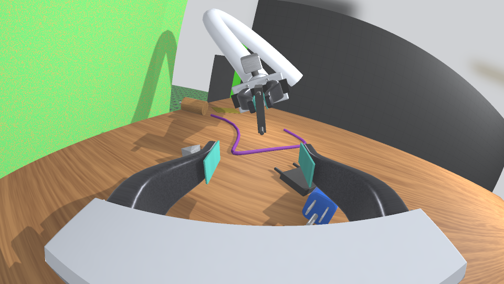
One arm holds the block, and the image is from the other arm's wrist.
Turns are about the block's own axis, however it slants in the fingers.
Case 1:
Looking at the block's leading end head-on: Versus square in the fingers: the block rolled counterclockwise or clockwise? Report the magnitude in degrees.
clockwise, 13°

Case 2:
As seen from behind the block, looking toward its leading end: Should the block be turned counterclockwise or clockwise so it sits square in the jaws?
clockwise
